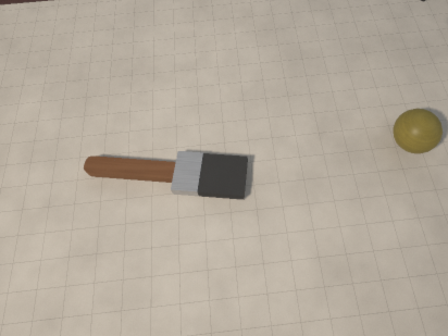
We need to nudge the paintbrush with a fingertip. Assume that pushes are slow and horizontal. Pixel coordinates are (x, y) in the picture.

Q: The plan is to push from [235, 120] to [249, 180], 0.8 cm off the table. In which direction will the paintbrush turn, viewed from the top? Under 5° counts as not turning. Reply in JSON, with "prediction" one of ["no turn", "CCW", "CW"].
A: {"prediction": "CW"}

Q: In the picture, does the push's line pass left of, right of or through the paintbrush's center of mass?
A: Right of it

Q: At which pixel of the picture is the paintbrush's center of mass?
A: [178, 172]

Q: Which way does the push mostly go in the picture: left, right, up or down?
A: down
